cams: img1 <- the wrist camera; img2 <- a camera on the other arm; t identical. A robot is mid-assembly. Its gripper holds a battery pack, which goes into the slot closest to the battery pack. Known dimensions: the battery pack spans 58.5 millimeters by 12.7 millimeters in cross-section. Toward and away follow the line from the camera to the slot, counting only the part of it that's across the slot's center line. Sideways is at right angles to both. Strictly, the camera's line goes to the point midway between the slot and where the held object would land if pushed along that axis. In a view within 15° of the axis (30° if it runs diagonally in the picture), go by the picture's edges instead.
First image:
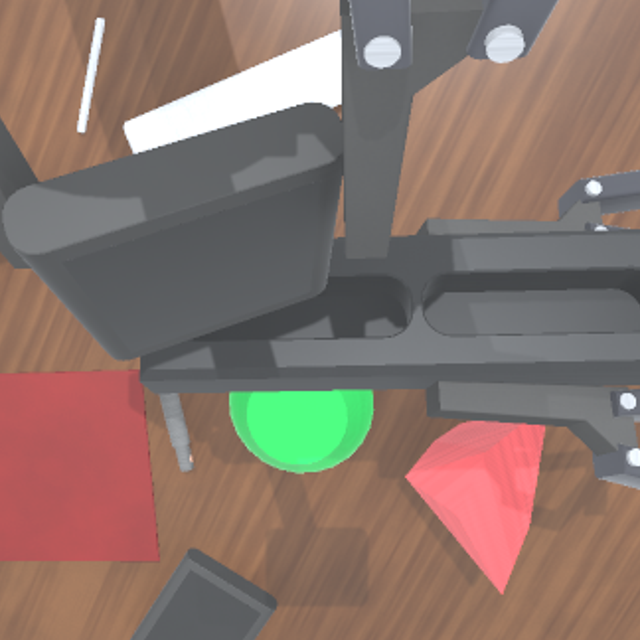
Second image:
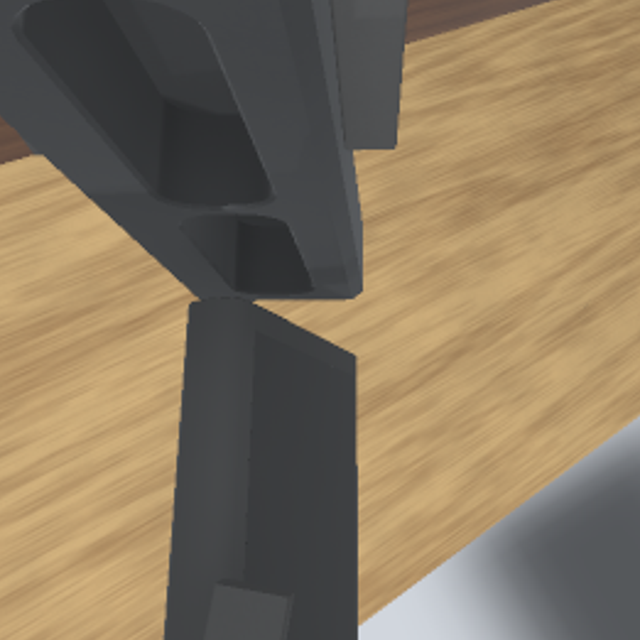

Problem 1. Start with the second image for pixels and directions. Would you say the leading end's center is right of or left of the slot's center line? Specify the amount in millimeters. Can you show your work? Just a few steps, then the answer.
Leading end at (282, 333), slot at (256, 261)
Gap along the axis ≈ 10.9 mm
Pushed straight in, it lands at (283, 282)
Its miss has a component of 27.2 px right
Scale that way ≈ 5.0 px/mm
Offset = 27.2 / 5.0 = 5.4 mm
Final answer: right, 5.4 mm
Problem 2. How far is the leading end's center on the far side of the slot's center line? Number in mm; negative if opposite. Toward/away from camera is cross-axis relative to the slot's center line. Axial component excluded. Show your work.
The second image: leading end at (282, 333), slot at (256, 261)
The first image: leading end at (216, 305), slot at (292, 306)
Let g be the gap along the axis, d the offset away from the second image's camera, and s the offset to the right in the second image
s ≈ 5.4 mm
In the second image it looks 14.7 mm out along the axis: 0.97 g + 0.23 d = 14.7
In the first image it looks -18.8 mm across the axis (right is positive): -0.94 d - 0.34 s = -18.8
Solving: g = 10.9 mm, d = 18.0 mm
Final answer: 18.0
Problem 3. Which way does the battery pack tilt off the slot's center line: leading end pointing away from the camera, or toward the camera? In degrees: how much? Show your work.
If it were straight, the battery pack would be seen about 81° from end-on
It's seen about 76° from end-on
Its back end leans 81 - 76 = 5° toward the camera, so its leading end points away from the camera
Final answer: away, 5°
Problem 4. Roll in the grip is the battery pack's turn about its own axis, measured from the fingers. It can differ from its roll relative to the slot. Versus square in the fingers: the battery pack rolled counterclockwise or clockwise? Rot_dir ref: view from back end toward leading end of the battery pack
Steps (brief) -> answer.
Across its leading end, its midline runs from (255, 336) to (310, 330)
Square in the fingers, that would run from (251, 334) to (312, 333)
So it's rolled about 20° counterclockwise
Final answer: counterclockwise
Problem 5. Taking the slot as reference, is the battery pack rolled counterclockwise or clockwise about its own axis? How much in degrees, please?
counterclockwise, 20°
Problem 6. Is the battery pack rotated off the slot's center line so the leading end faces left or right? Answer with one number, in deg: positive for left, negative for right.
-1
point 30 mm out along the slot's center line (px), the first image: (283, 264)
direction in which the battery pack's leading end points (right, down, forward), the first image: [-0.03, 0.33, 0.94]
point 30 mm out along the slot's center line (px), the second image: (251, 424)
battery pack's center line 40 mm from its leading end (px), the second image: (275, 542)
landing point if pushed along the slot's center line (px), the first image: (223, 318)
